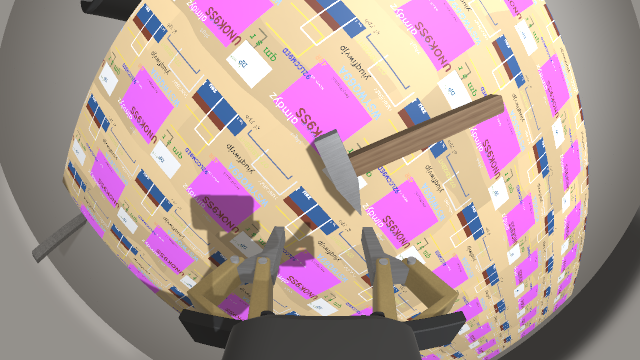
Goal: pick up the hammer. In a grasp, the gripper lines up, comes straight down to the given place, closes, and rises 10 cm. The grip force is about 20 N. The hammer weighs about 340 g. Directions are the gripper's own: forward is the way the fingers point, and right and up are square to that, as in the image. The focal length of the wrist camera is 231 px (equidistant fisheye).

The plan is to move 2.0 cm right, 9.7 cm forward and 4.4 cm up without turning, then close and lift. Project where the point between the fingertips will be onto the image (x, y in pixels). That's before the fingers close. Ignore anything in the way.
(345, 136)

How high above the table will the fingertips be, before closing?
1.2 cm

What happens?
A finger hits the hammer on the way in.

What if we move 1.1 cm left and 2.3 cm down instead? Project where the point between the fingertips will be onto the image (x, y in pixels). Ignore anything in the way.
(307, 261)

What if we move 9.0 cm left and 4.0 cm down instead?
(209, 270)

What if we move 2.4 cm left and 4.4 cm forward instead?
(294, 202)

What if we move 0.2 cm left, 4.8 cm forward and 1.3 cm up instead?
(321, 185)
